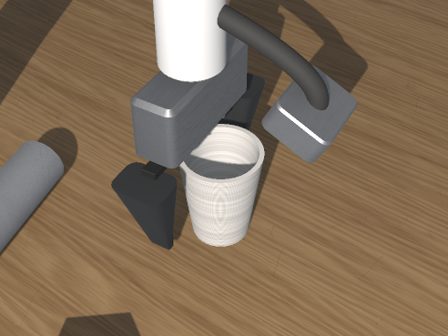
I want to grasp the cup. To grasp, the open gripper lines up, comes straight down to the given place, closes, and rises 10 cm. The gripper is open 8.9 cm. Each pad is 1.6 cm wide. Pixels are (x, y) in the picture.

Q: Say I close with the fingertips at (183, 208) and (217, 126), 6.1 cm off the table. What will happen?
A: It's held firmly, and lifts cleanly.
